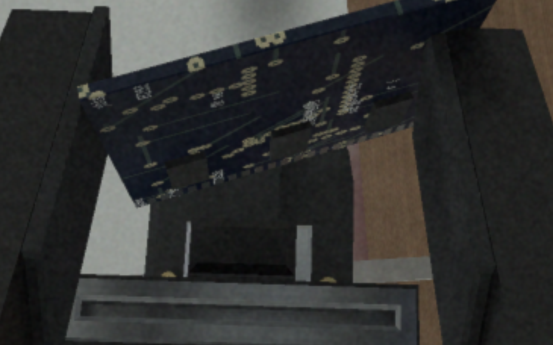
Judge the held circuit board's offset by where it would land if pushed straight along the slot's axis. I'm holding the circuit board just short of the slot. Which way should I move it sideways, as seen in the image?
Left.
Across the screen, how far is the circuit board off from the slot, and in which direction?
5.9 mm to the right
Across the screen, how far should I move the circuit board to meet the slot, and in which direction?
5.9 mm to the left
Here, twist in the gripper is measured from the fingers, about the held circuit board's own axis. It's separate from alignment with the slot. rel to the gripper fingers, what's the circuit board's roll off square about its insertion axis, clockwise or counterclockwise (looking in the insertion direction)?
counterclockwise
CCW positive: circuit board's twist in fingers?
+18.4°
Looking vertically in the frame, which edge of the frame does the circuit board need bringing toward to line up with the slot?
The bottom edge
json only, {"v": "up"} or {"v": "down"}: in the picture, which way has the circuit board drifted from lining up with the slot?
{"v": "up"}
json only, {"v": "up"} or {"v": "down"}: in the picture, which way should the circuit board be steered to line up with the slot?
{"v": "down"}
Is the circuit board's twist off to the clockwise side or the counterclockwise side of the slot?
counterclockwise
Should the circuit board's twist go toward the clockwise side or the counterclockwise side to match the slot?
clockwise
